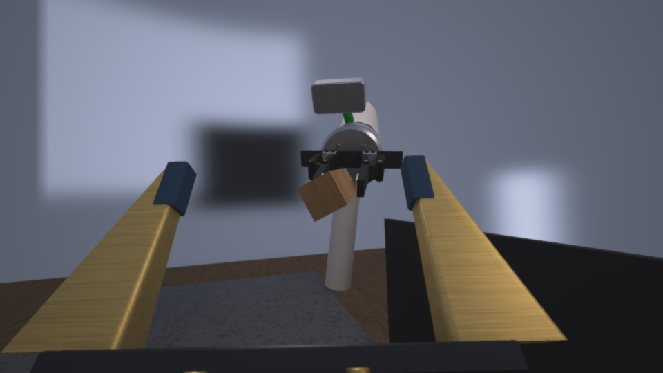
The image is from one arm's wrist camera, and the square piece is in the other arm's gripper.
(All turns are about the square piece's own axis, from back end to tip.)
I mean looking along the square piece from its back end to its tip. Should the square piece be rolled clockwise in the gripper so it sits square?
no
